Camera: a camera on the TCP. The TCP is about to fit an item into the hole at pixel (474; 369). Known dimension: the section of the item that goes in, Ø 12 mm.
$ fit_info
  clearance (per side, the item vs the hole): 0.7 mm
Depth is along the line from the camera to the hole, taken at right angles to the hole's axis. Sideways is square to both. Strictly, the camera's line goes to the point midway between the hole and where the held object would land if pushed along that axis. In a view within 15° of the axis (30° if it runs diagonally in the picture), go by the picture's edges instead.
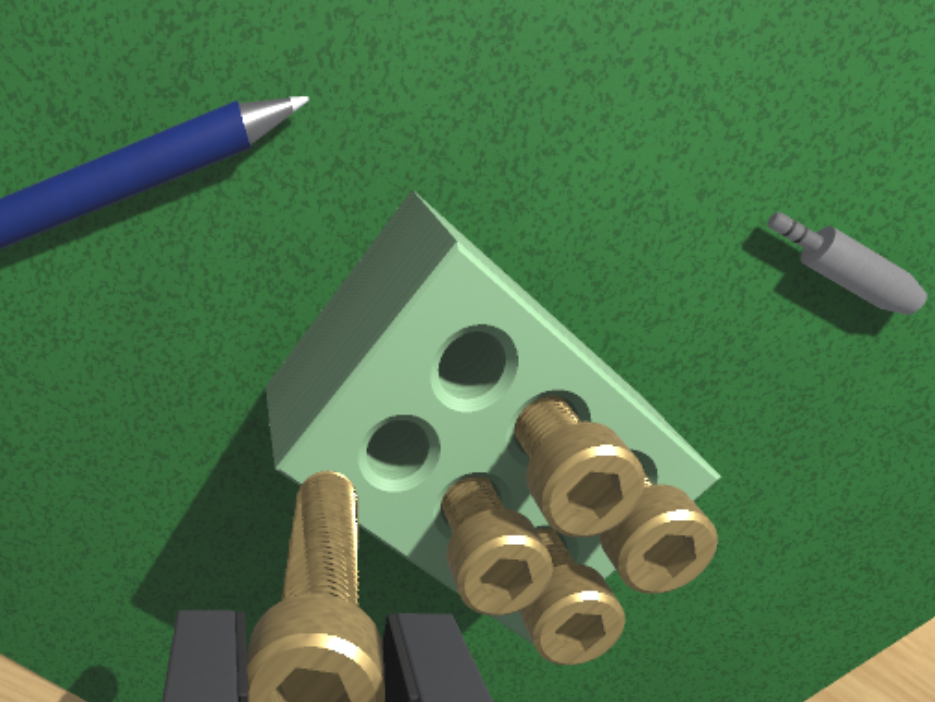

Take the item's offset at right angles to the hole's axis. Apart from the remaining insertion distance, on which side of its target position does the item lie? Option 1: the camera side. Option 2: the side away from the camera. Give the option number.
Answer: 2
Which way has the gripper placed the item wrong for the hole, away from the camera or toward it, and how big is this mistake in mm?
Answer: Away from the camera, 1.7 mm.
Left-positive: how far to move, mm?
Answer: -34.9 mm
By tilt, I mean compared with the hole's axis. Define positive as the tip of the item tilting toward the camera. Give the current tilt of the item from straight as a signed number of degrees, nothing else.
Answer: -9
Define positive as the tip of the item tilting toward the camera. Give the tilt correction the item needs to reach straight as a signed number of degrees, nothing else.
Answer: 9
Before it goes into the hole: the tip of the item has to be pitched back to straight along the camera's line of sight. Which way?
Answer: Toward the lens
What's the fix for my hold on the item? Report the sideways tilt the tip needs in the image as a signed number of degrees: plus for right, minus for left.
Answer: -4°
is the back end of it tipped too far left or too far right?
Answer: left
